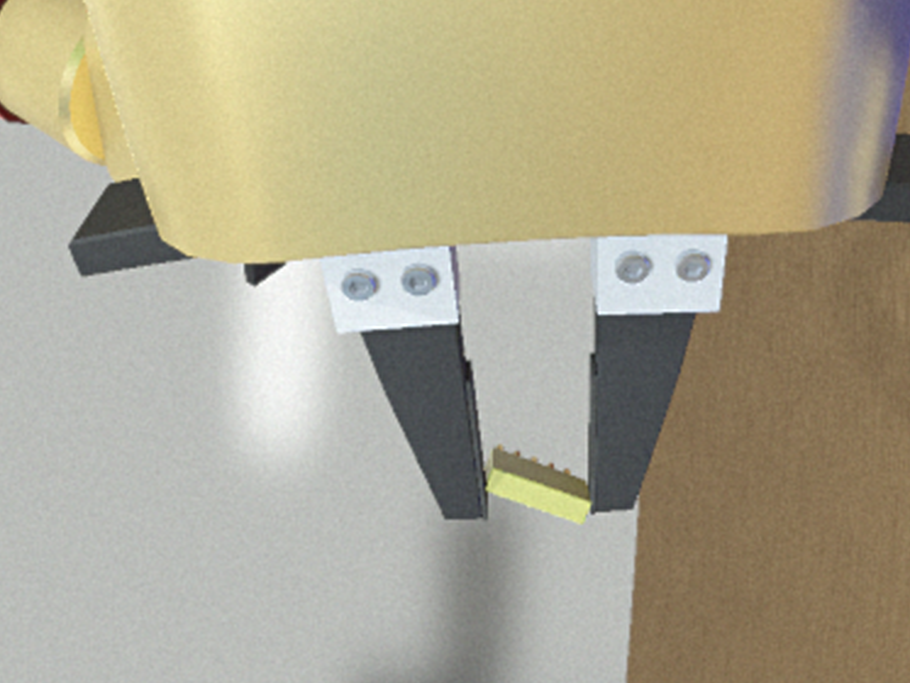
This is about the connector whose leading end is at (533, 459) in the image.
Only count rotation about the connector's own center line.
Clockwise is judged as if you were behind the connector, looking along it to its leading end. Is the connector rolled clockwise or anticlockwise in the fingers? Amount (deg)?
24° clockwise

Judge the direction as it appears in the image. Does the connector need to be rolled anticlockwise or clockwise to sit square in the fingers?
anticlockwise

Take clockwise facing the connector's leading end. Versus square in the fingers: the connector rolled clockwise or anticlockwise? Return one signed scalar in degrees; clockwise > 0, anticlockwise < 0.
-24
